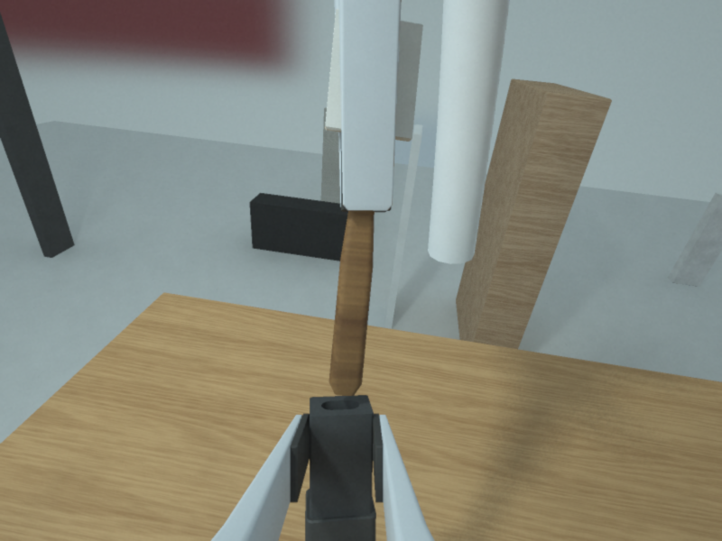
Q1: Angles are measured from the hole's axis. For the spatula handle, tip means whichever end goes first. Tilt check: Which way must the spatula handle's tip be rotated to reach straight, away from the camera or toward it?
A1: The tip must be rotated 4° away from the camera.
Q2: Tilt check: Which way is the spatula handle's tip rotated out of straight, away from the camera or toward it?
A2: The tip is rotated 4° toward the camera.
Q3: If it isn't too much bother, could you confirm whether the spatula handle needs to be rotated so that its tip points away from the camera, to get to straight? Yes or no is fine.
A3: Yes
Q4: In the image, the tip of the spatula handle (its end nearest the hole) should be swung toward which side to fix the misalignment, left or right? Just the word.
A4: right
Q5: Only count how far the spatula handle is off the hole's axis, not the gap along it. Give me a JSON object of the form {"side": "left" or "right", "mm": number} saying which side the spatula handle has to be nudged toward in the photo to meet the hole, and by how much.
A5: {"side": "left", "mm": 1.4}
